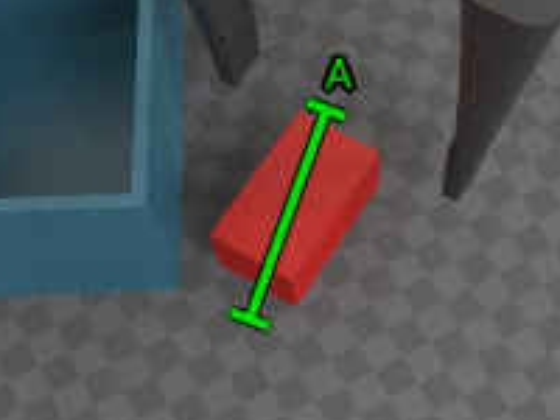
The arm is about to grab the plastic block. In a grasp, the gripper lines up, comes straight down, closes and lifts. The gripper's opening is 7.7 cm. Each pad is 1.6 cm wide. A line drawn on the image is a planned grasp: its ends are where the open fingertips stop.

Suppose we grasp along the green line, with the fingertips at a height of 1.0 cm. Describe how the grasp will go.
It's held firmly, and lifts cleanly.
